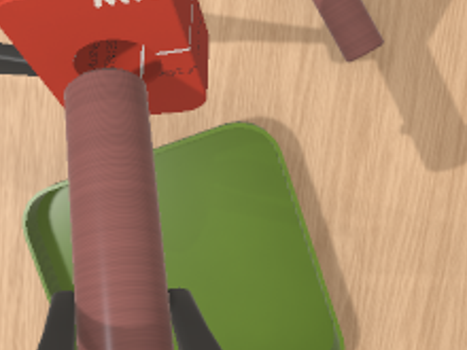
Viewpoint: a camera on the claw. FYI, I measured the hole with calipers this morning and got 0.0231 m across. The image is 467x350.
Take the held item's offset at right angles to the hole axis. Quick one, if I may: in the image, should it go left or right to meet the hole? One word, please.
right
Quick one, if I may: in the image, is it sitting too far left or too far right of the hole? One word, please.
left
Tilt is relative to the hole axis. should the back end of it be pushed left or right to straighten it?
left
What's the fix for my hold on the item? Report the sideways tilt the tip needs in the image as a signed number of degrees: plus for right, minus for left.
9°
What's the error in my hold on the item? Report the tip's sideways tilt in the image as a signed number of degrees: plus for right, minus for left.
-9°
